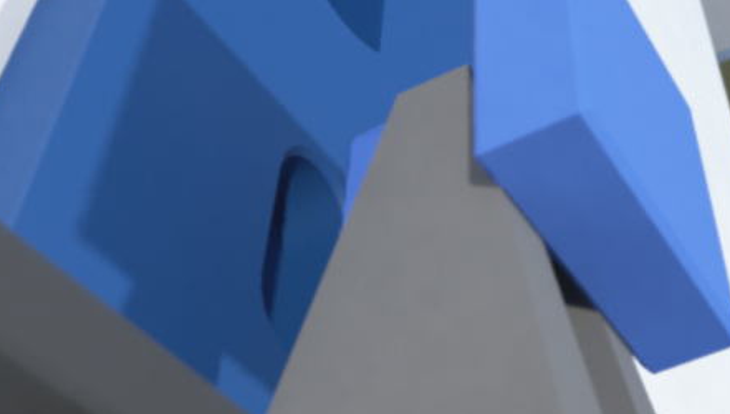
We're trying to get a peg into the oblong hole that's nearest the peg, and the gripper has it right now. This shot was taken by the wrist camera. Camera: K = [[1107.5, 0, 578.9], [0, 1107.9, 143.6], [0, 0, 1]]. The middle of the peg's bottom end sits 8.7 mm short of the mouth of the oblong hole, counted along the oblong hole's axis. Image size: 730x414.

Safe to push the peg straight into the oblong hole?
Yes. It's lined up and straight, so push it straight in.
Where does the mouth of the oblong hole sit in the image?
(312, 253)
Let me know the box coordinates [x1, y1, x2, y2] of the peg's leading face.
[337, 147, 387, 317]
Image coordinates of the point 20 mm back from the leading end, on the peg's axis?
(502, 170)
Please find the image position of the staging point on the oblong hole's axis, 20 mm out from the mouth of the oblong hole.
(445, 198)
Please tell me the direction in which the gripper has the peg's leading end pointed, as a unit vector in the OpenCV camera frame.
[-0.89, 0.37, 0.25]
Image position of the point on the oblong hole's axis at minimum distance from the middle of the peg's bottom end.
(369, 229)
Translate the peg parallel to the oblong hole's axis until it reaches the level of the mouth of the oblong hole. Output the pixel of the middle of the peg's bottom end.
(306, 252)
